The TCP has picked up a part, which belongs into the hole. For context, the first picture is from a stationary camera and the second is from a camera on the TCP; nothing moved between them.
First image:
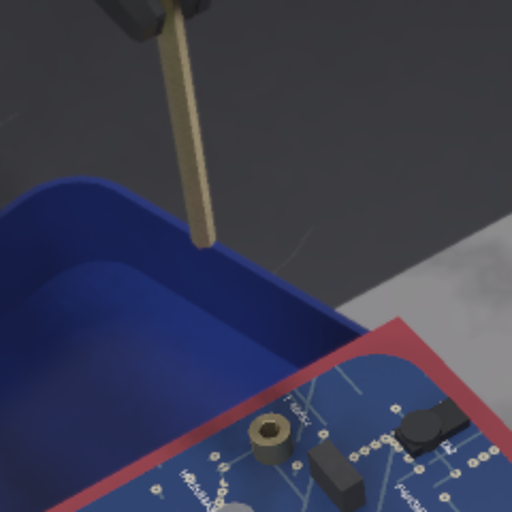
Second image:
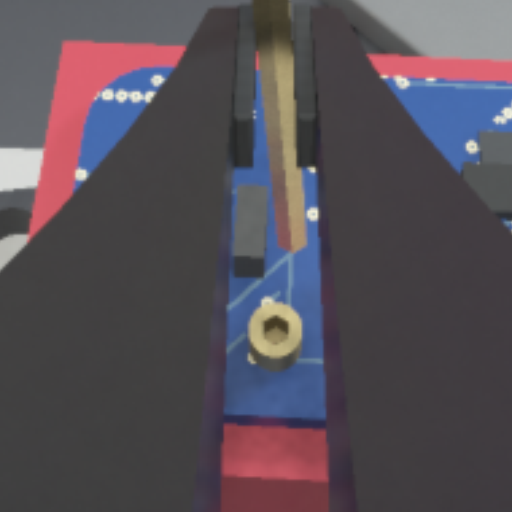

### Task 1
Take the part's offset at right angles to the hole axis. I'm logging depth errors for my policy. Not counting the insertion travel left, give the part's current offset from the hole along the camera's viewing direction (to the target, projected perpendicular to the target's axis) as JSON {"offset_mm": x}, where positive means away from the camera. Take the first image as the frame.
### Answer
{"offset_mm": 4.0}

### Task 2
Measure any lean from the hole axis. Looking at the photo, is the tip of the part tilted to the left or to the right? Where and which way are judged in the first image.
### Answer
To the left.

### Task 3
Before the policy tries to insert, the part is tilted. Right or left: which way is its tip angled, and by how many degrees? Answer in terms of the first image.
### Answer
Left, 2 degrees

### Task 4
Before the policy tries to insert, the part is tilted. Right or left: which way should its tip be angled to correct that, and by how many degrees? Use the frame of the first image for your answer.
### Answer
Right, 2 degrees

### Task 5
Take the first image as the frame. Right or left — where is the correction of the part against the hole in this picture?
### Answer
Right

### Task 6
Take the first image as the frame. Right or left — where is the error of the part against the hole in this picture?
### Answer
Left
